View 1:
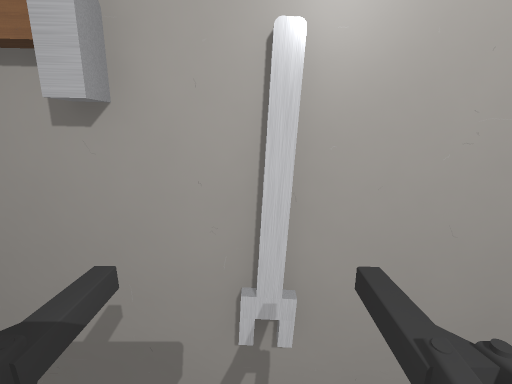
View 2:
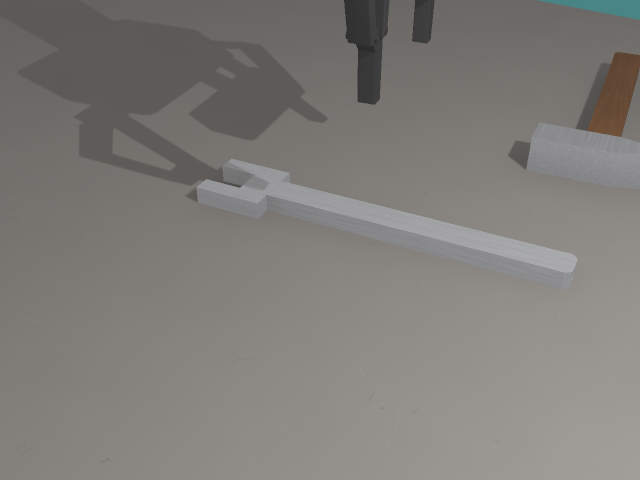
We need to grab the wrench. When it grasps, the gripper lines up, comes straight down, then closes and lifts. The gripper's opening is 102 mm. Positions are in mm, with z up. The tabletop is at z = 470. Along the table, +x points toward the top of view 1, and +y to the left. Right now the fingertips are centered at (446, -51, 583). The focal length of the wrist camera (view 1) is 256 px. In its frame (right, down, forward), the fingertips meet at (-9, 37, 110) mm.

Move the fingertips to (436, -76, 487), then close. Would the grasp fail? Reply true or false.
true

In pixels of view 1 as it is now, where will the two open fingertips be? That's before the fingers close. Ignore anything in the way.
(213, 221) and (341, 221)

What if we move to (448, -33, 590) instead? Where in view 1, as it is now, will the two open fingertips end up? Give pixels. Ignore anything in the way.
(62, 282) and (316, 283)

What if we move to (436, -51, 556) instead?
(146, 265) and (335, 266)

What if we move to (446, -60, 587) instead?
(133, 283) and (381, 284)

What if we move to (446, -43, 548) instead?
(136, 242) and (319, 243)
